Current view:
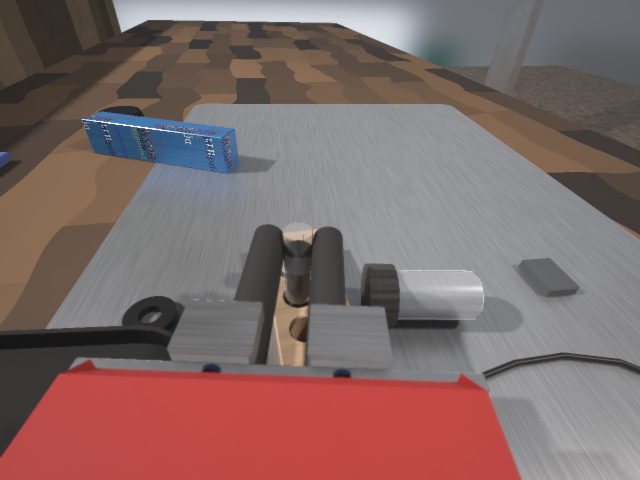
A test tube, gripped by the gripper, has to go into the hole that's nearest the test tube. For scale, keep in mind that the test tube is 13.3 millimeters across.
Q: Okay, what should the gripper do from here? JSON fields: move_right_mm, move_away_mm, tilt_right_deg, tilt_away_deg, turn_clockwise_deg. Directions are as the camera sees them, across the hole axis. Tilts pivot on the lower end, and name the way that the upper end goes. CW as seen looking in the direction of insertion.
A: {"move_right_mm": 0.0, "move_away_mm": 0.0, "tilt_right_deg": 0, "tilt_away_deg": 0, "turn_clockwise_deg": 0}

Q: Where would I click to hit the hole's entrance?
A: (298, 295)

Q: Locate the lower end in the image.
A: (298, 295)

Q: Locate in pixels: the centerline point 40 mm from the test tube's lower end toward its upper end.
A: (297, 231)

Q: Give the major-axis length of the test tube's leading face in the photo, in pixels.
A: 24 px

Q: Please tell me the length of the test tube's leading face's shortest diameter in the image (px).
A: 17 px

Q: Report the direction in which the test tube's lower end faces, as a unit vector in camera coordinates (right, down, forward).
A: [-0.03, 0.80, 0.60]

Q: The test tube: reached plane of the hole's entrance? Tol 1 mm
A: yes

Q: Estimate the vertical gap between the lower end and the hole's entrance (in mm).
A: 0.2 mm

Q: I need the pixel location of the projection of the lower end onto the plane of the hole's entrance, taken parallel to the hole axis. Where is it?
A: (298, 295)

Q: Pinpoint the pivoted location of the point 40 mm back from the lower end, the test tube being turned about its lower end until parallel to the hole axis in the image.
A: (297, 231)
